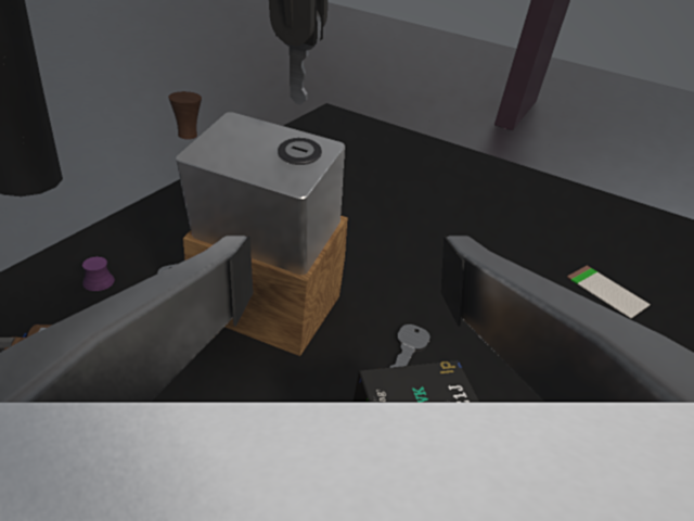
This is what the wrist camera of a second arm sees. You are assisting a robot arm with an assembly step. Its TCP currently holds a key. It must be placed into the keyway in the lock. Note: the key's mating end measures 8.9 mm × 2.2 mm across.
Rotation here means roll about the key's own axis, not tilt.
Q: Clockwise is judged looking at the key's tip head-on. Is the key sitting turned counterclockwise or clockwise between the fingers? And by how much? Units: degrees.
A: Clockwise, 3°
